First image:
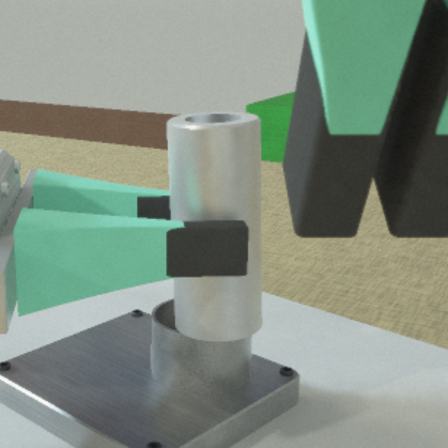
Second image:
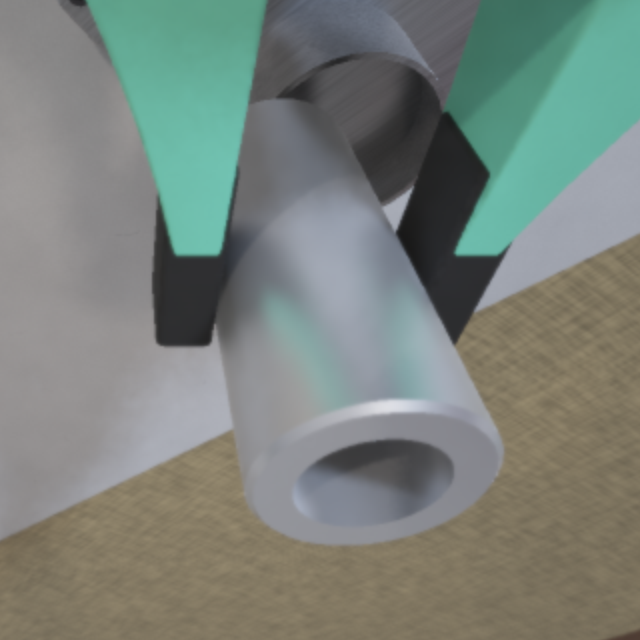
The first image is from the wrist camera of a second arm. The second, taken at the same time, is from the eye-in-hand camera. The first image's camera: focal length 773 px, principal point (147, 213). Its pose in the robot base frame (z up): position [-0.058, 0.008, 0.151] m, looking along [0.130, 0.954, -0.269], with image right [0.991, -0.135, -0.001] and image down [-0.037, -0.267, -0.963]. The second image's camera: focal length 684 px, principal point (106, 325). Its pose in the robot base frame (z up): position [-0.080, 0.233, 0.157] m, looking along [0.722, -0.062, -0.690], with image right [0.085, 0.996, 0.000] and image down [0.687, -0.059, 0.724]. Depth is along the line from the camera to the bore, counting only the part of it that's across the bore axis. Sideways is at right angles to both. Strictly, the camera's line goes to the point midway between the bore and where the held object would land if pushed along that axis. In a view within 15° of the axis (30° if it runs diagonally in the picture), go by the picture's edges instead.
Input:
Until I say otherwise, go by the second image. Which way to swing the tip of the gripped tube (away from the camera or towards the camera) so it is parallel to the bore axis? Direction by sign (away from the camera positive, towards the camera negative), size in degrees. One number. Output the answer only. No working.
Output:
-2

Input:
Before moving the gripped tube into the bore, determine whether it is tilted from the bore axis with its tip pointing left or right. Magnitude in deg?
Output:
left, 1°
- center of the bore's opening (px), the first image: (201, 314)
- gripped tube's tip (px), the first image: (218, 322)
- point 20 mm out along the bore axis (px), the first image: (202, 264)
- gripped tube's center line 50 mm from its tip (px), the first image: (215, 187)
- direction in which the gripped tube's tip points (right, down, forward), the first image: [0.05, 0.96, 0.27]
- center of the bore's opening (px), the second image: (347, 145)
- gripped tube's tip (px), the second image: (269, 171)
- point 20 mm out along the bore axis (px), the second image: (374, 205)
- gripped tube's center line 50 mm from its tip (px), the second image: (326, 348)
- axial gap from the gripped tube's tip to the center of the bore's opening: 3.3 mm
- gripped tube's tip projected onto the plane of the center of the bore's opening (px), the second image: (266, 162)
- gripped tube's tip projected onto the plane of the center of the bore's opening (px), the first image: (218, 331)
